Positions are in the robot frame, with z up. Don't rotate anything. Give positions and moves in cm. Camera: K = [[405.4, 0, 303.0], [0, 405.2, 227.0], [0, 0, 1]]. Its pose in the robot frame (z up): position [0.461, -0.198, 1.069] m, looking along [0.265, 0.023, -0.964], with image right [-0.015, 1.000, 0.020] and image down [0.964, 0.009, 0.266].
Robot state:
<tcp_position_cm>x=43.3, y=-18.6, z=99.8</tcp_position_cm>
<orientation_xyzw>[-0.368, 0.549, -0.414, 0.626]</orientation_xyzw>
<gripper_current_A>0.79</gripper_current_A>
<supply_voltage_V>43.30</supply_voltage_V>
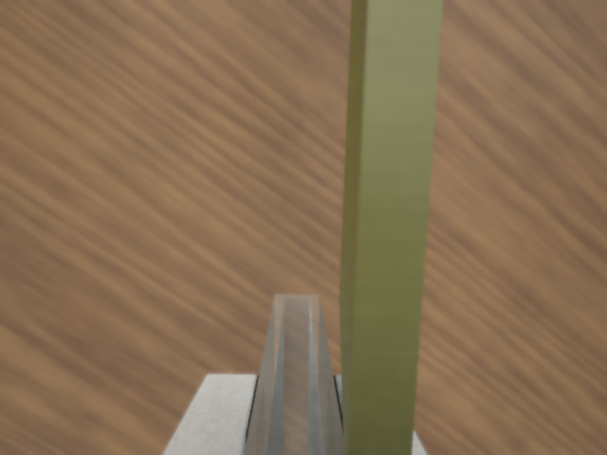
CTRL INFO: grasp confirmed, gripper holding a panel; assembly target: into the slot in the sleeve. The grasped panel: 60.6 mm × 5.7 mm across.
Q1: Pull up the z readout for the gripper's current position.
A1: 99.8
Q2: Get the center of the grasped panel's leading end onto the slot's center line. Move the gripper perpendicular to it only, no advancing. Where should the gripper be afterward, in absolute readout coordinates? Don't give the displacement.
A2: x=43.3, y=-19.6, z=99.5
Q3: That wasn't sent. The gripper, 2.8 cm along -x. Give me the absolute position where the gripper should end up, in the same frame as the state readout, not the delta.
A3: x=40.5, y=-18.6, z=99.8
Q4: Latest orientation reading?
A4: [-0.368, 0.549, -0.414, 0.626]
